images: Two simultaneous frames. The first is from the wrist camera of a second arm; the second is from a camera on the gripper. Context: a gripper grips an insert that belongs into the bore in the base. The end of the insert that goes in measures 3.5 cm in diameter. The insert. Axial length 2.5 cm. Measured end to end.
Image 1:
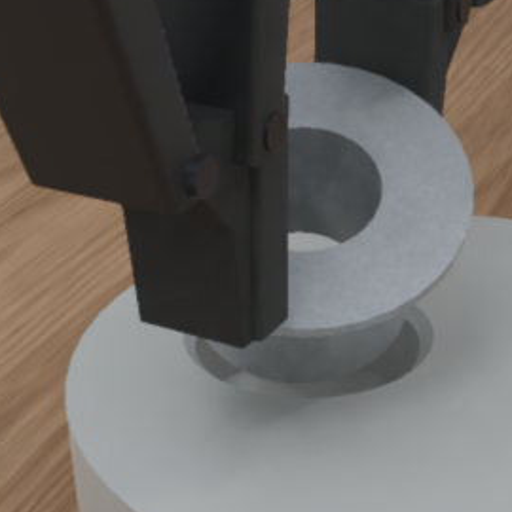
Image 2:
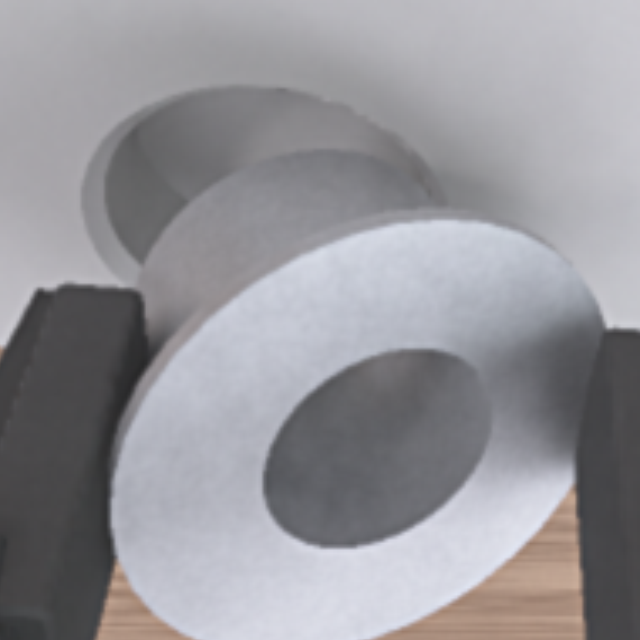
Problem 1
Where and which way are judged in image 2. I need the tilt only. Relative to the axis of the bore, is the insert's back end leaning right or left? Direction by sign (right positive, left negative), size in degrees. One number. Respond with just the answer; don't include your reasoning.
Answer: 22
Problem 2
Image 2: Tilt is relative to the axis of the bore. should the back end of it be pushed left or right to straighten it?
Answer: left
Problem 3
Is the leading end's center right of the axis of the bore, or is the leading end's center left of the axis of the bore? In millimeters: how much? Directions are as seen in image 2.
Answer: right, 4.5 mm
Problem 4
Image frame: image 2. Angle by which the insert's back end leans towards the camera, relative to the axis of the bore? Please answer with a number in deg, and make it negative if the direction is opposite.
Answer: 18
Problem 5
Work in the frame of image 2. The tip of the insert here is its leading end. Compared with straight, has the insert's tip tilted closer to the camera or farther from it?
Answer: Farther from the camera.
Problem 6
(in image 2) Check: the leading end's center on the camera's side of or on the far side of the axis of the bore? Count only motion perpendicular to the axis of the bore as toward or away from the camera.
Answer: camera's side
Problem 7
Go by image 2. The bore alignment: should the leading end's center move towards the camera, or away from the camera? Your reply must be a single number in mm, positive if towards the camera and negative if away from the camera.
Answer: -1.3
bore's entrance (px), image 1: [307, 331]
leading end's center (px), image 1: [298, 288]
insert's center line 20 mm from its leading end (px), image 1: [302, 208]
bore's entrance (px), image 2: [267, 227]
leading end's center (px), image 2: [297, 296]
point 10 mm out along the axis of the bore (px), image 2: [254, 296]
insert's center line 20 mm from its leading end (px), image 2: [364, 417]
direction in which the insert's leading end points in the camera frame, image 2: [-0.42, -0.42, 0.81]
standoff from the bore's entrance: 10.2 mm
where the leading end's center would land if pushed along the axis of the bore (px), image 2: [308, 226]
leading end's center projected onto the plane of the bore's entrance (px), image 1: [298, 344]
